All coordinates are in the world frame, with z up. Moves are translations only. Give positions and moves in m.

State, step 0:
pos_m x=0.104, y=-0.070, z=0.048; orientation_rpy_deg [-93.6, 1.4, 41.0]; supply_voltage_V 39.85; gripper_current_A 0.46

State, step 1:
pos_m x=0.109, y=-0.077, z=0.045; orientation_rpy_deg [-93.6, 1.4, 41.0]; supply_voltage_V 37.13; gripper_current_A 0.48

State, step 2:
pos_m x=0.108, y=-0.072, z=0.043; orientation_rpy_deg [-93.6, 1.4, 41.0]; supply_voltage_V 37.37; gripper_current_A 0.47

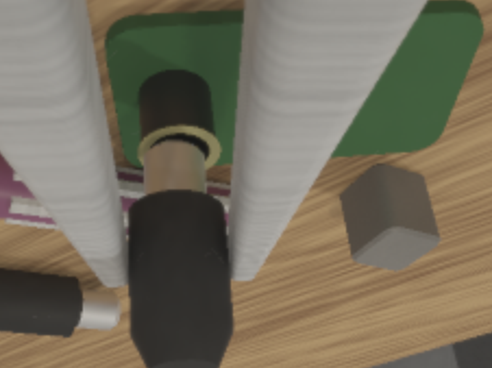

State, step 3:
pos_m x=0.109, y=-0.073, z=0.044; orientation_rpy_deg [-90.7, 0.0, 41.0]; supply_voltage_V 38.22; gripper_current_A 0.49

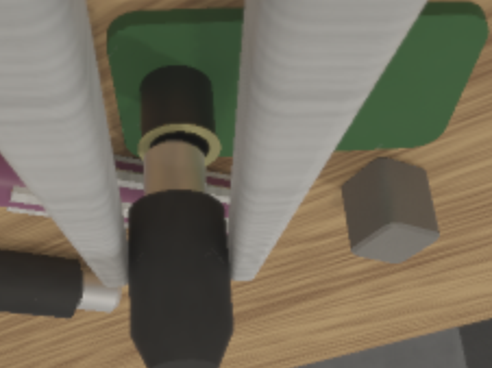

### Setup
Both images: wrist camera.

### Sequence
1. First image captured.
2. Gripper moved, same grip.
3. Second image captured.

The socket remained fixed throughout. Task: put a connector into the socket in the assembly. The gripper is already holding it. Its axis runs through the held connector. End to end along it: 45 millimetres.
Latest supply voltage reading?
38.22 V

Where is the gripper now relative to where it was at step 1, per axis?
x=0.000, y=0.004, z=-0.001

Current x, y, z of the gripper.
x=0.109, y=-0.073, z=0.044
